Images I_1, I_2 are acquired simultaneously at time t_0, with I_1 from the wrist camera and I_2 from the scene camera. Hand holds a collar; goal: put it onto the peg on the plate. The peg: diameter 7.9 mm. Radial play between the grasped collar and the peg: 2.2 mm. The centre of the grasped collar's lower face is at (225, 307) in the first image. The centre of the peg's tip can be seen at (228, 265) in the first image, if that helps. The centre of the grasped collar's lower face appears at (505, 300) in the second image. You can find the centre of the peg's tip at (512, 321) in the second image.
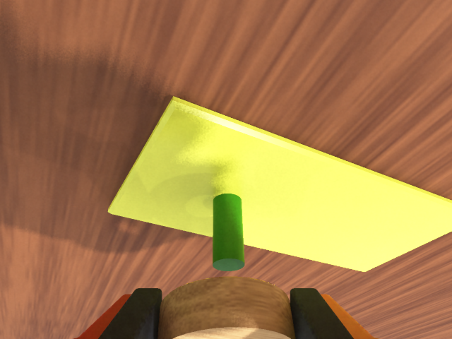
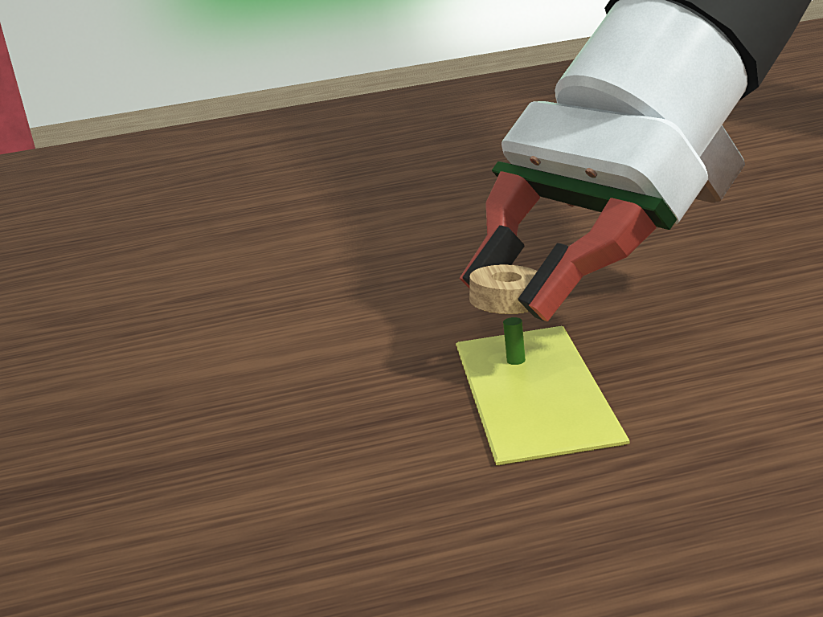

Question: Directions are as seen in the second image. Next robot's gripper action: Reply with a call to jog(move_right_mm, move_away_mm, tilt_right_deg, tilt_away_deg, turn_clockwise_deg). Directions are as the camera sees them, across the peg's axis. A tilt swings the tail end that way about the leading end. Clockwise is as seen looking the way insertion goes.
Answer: jog(1.9, 0.2, -7, -3, 0)
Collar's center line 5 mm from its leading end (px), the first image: (225, 328)
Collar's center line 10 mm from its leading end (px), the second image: (506, 278)
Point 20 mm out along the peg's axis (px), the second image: (508, 277)
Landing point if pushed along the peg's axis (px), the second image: (507, 321)
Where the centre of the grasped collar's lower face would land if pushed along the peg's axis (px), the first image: (224, 267)
